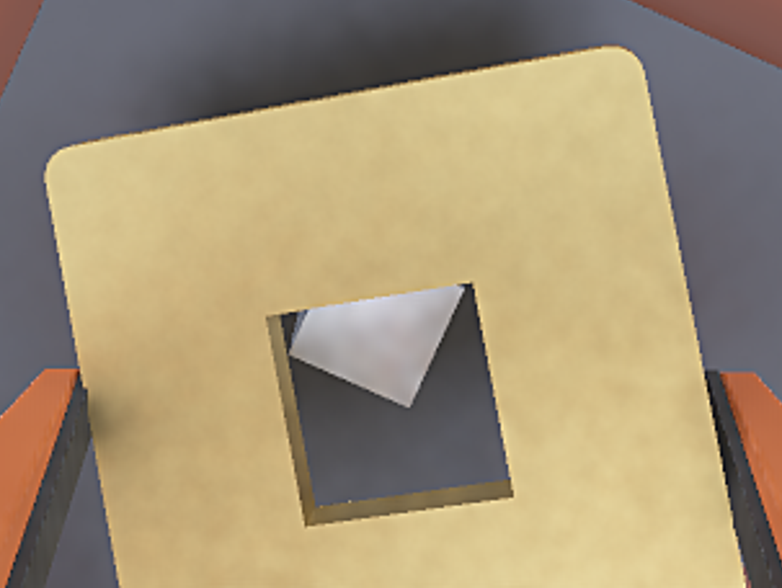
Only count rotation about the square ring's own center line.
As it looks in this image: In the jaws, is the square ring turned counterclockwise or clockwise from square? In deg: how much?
Counterclockwise, 11 degrees

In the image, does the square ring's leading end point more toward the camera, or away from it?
Away

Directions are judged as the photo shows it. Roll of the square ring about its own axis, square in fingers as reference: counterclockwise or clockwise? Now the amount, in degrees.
Counterclockwise, 11 degrees
